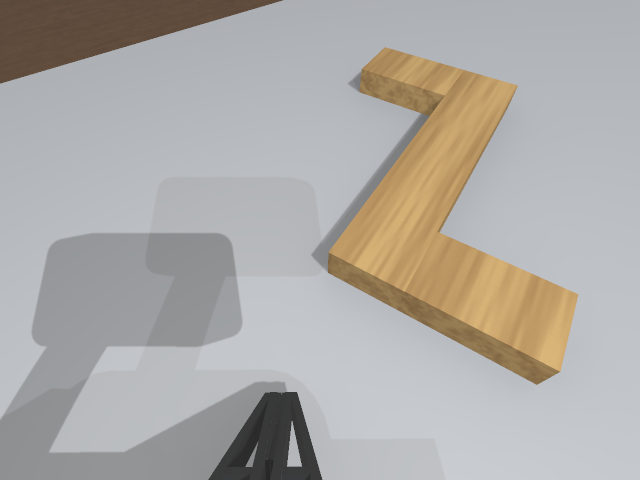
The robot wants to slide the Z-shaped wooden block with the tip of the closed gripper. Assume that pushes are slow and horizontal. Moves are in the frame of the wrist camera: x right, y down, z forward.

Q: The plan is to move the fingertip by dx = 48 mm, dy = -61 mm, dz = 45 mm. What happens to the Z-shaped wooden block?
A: It slides along with almost no turn.
